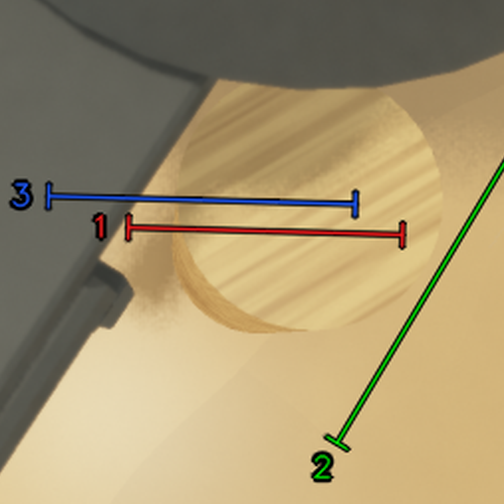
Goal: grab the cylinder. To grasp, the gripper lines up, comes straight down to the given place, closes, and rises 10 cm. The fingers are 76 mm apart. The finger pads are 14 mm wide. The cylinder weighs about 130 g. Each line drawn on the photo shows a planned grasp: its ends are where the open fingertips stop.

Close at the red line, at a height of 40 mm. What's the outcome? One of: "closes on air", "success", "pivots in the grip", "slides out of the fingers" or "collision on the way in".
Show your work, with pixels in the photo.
Open fingertips: [128, 227] and [402, 234]
Way in: clear.
The fingers overlap it by 50 mm from their tips.
Width at the pads: 56 mm
Once gripped, the pads press on it head-on.
Weight: about 130 g
Center of mass: [278, 227], 1 mm horizontally from the middle of where it's gripped
The pads can hold that.
Answer: success
